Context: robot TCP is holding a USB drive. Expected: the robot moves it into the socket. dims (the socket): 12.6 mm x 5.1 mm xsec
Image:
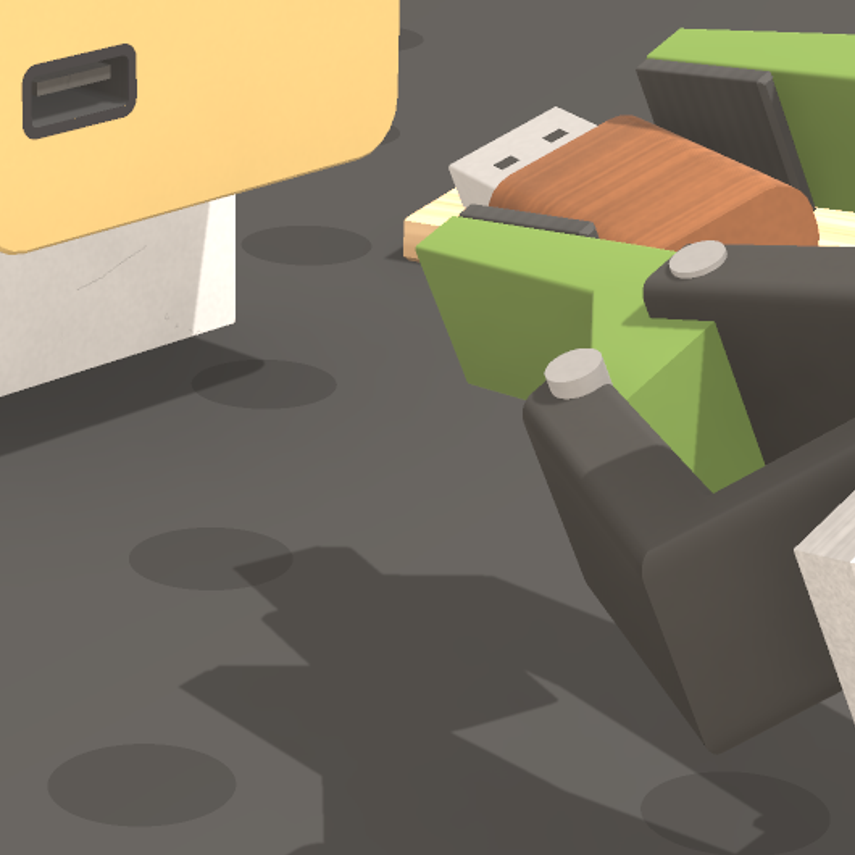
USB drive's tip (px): (509, 156)
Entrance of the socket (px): (80, 91)
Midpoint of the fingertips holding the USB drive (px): (577, 203)
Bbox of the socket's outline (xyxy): [30, 54, 127, 128]
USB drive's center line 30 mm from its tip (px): (674, 238)
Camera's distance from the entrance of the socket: 36.6 cm
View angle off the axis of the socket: 45 deg
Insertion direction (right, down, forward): [-0.74, -0.25, 0.62]
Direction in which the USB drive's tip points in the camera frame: [-0.45, -0.29, 0.84]
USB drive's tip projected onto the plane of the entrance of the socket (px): (157, 58)

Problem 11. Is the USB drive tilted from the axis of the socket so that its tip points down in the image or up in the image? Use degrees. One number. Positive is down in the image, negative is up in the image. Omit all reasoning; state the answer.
-6

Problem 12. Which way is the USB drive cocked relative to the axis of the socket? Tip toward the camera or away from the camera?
Away

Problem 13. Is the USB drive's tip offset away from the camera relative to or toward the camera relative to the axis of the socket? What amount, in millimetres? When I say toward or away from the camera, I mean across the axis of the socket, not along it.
Away, 9.0 mm

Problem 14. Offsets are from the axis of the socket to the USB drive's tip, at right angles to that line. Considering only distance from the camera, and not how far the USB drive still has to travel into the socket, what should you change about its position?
Move it closer to the camera

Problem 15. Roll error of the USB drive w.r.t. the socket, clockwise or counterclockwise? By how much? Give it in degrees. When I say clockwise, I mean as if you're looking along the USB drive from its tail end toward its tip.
Counterclockwise, 21 deg

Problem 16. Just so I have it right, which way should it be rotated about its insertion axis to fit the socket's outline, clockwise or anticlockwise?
Clockwise

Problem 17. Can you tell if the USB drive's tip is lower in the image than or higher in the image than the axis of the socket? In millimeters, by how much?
Higher, 5.1 mm

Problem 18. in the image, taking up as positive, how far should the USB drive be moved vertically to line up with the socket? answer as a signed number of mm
-5.1 mm
